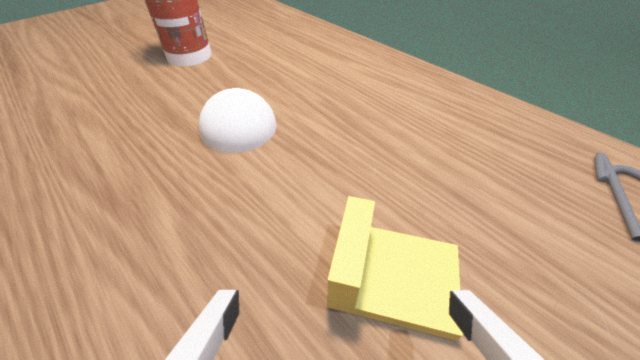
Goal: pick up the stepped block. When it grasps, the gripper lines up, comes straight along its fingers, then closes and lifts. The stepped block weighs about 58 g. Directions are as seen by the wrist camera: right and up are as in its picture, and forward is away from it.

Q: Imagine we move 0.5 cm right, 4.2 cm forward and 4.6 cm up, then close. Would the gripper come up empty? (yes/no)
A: yes
